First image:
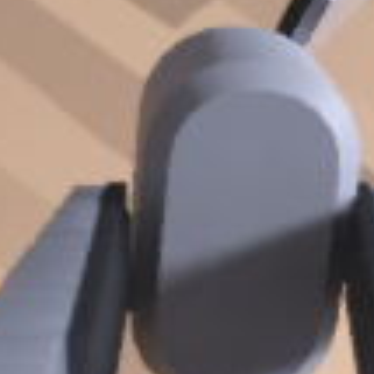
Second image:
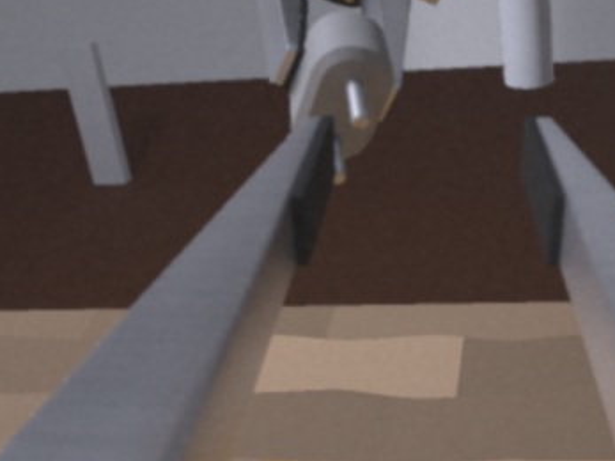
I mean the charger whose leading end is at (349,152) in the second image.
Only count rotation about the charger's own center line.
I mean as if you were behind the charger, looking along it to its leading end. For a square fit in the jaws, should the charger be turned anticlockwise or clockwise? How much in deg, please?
Anticlockwise, 6°
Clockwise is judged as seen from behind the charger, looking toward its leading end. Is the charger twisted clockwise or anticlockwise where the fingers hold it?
Clockwise
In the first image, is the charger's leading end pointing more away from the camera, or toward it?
Away
